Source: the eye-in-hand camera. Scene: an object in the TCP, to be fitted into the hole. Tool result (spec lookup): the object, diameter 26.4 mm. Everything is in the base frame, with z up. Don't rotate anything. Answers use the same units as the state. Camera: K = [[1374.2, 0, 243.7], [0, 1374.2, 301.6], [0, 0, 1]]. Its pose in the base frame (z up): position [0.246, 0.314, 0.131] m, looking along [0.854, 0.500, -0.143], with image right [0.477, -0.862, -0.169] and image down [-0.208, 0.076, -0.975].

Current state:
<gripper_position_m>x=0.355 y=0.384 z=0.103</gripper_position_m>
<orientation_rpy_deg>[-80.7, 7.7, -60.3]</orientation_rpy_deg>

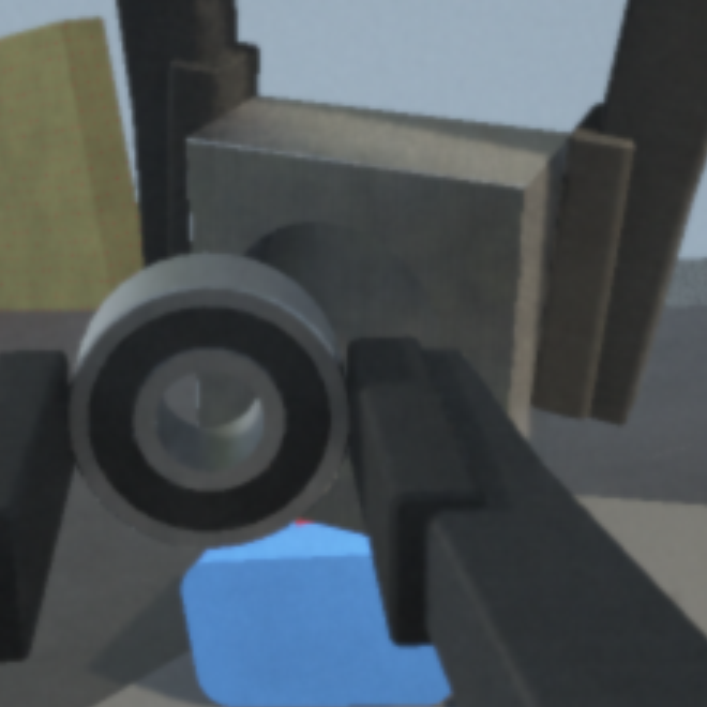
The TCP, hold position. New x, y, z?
x=0.355 y=0.384 z=0.103
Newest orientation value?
[-80.7, 7.7, -60.3]
